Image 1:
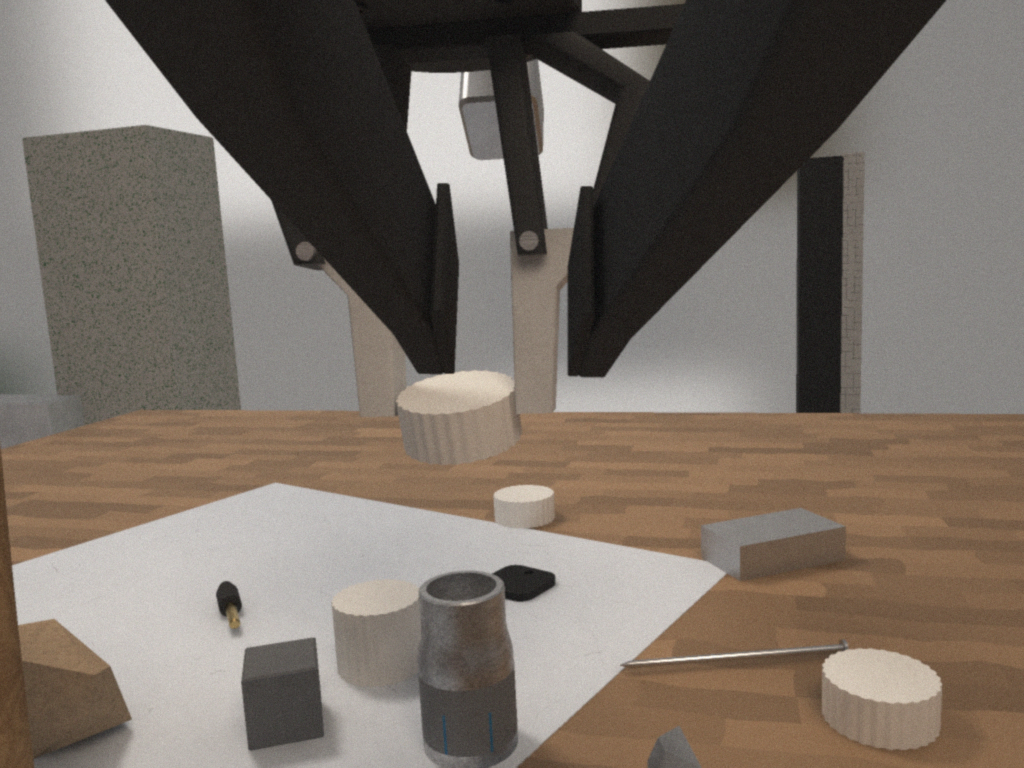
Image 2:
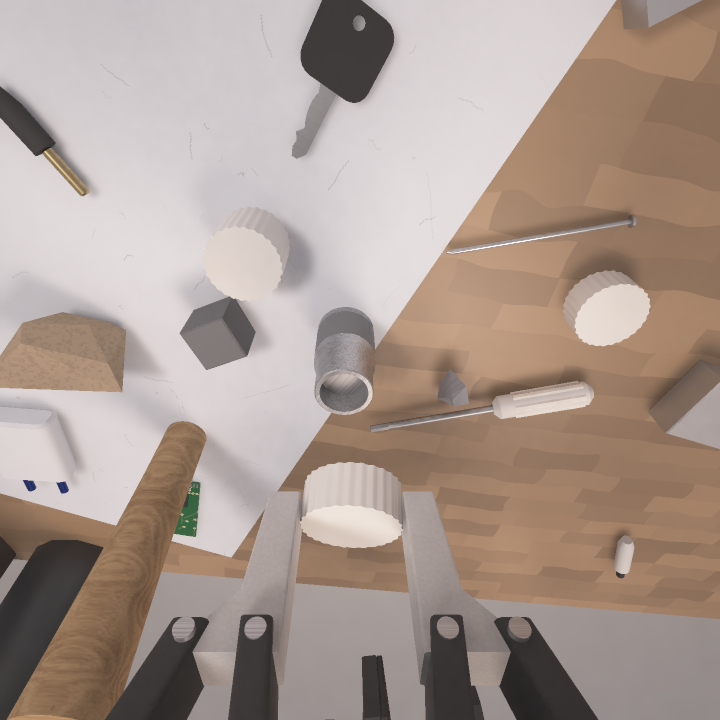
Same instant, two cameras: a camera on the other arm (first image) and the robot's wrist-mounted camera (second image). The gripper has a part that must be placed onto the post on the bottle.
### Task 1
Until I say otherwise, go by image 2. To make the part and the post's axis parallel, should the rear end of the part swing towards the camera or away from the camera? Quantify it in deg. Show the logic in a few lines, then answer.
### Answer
Leading end at (353, 487)
10 mm back along its center line: (351, 518)
If it were straight, that would be at (353, 514)
The difference has a component of 3.9 px away from the camera
At about 2.04 px/mm, that's 3.9 / 2.04 = 1.9 mm
Its rear end leans asin(1.9 / 10) = 11° that way, so its leading end points towards the camera
Answer: Towards, 11°

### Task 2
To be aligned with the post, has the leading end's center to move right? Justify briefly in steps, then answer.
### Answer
Leading end at (353, 487), post at (343, 393)
Gap along the axis ≈ 41.3 mm
Pushed straight on, it lands at (353, 401)
Its miss has a component of 9.6 px right
Scale that way ≈ 2.58 px/mm
Offset = 9.6 / 2.58 = 3.7 mm
Answer: No

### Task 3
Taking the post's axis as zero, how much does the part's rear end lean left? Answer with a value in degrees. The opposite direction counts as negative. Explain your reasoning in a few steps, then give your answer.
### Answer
Leading end at (353, 487)
10 mm back along its center line: (351, 518)
If it were straight, that would be at (353, 514)
The difference has a component of 1.5 px left
At about 3.37 px/mm, that's 1.5 / 3.37 = 0.4 mm
Its rear end leans asin(0.4 / 10) = 2° that way, so its leading end points right
Answer: +2

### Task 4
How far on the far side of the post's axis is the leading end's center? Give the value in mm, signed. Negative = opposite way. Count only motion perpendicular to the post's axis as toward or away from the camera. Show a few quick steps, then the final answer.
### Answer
Image 2: leading end at (353, 487), post at (343, 393)
Image 1: leading end at (463, 438), post at (461, 586)
Let g be the gap along the axis, d the offset away from image 2's camera, and s the offset to the right in image 2
s ≈ 3.7 mm
In image 2 it looks 29.2 mm out along the axis: 0.64 g + 0.77 d - 0.01 s = 29.2
In image 1 it looks 36.5 mm out along the axis: 0.92 g - 0.37 d - 0.08 s = 36.5
Solving: g = 41.4 mm, d = 3.5 mm
Answer: +3.5
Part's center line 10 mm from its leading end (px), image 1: (457, 402)
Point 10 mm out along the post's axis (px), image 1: (459, 550)
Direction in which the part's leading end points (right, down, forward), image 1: [0.12, 0.93, 0.34]
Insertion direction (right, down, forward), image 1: [0.05, 0.99, 0.16]
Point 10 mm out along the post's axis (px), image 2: (343, 411)
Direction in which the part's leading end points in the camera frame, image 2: [0.05, -0.73, 0.68]
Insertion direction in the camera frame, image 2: [0.00, -0.59, 0.81]
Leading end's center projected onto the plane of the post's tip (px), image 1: (472, 591)

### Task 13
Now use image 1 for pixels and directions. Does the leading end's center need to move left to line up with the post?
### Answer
Yes

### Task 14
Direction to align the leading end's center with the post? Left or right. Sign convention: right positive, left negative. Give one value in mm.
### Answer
-2.9
